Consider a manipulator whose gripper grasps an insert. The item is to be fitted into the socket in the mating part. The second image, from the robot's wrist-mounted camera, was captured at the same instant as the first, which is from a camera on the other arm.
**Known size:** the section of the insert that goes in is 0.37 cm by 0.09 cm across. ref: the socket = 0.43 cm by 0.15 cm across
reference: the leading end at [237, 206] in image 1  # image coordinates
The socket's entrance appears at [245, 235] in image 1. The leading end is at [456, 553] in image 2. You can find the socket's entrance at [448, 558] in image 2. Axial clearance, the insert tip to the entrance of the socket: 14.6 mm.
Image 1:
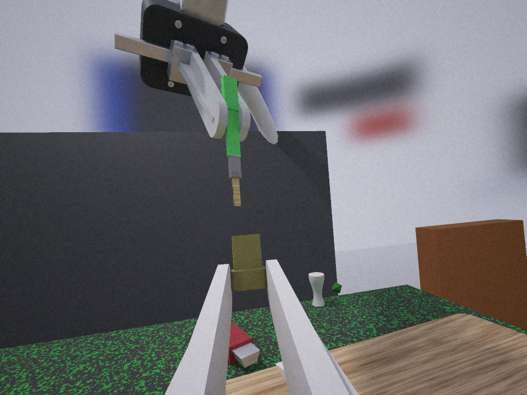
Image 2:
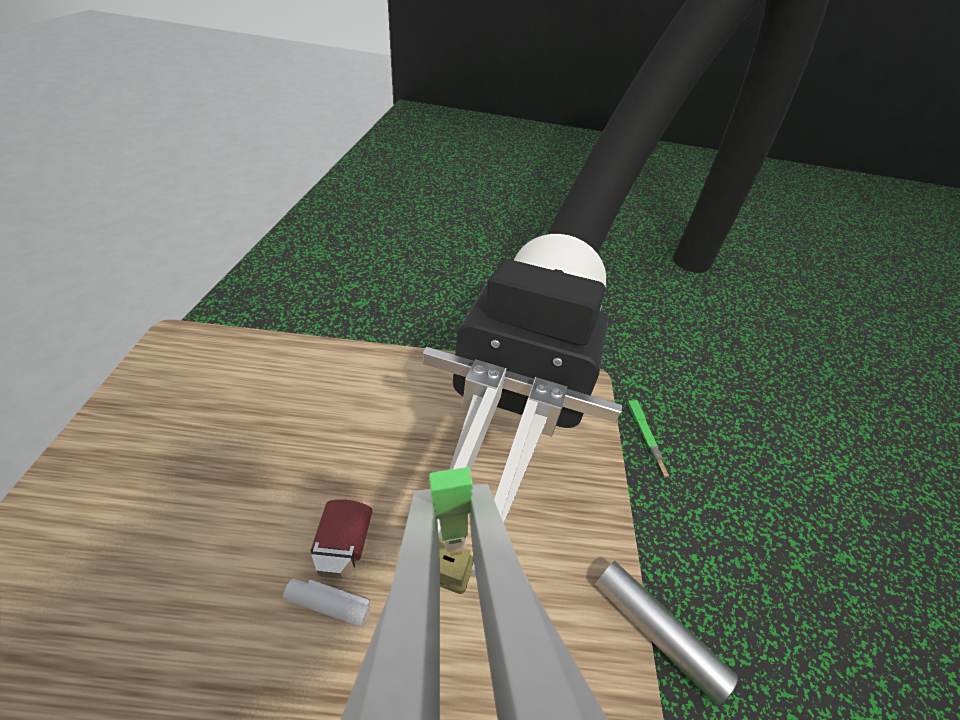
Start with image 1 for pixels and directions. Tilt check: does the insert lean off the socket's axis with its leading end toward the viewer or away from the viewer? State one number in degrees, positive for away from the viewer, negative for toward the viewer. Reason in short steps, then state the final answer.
Leading end at [237, 206]
50 mm back along its center line: [231, 113]
If it were straight, that would be at [231, 113]
The difference has a component of 0.0 px toward the viewer
At about 1.01 px/mm, that's 0.0 / 1.01 = 0.0 mm
Its back end leans asin(0.0 / 50) = 0° that way
Answer: 0

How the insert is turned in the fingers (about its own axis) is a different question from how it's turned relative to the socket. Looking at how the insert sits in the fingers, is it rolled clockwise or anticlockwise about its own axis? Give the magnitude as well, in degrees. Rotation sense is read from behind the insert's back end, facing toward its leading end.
anticlockwise, 4°

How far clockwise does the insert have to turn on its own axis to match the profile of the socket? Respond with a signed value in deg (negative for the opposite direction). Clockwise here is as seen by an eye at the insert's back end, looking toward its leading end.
29

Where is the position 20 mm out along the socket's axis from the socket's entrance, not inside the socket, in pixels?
[242, 194]

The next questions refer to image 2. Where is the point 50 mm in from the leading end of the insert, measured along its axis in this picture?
[452, 509]

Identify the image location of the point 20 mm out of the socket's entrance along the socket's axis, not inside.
[446, 546]

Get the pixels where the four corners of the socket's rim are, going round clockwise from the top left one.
[443, 554], [455, 558], [453, 563], [442, 558]

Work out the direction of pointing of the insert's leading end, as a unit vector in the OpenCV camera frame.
[-0.03, 0.56, 0.83]

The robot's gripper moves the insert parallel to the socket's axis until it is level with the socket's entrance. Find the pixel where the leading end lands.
[456, 562]

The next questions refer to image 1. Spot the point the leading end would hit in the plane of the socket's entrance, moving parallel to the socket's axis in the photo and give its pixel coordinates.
[239, 236]

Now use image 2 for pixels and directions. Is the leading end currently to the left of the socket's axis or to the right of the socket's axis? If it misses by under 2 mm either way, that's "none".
right

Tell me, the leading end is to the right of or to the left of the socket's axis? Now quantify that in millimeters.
right, 2.9 mm
